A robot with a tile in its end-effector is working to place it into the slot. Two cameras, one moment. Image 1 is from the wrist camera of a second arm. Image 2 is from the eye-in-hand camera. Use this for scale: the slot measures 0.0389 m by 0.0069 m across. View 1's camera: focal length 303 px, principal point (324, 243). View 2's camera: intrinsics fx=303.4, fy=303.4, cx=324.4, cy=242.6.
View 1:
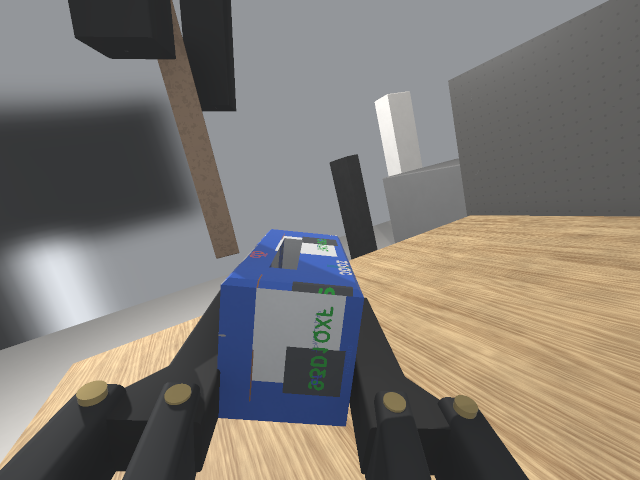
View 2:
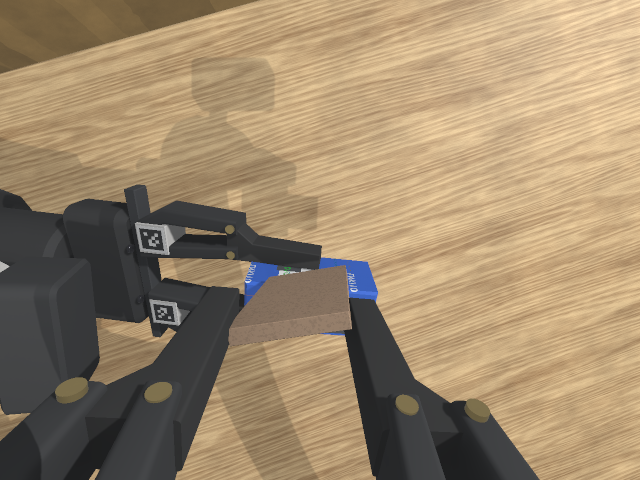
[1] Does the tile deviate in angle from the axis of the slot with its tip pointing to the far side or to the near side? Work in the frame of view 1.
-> Far side
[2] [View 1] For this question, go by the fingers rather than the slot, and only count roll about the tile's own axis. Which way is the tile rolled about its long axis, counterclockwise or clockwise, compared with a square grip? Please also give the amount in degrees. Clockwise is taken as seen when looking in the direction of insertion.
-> 16 degrees counterclockwise
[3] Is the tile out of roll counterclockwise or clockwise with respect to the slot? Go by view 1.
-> Counterclockwise
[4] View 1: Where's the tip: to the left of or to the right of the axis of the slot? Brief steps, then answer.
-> Tip at (225, 237), slot at (289, 250)
Gap along the axis ≈ 2.2 mm
Pushed straight in, it lands at (225, 244)
Its miss has a component of 64.4 px left
Scale that way ≈ 3.31 px/mm
Offset = 64.4 / 3.31 = 19.5 mm
Final answer: Left
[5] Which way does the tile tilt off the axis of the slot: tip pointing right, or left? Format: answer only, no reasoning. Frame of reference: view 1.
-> Right
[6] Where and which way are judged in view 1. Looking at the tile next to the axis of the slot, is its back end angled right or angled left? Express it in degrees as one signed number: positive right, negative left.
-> -16
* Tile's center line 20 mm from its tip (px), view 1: (207, 171)
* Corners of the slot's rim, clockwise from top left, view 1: (284, 238), (302, 239), (296, 269), (269, 267)
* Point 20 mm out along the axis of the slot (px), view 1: (295, 185)
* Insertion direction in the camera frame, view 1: [-0.11, 0.97, 0.20]
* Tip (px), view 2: (308, 276)
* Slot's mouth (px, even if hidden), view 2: (304, 306)
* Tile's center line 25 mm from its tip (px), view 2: (301, 293)
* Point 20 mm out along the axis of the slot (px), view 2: (303, 333)
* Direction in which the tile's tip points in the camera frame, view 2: [0.05, -0.16, 0.99]
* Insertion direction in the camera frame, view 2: [-0.04, -0.43, 0.90]
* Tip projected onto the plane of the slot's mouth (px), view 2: (308, 274)
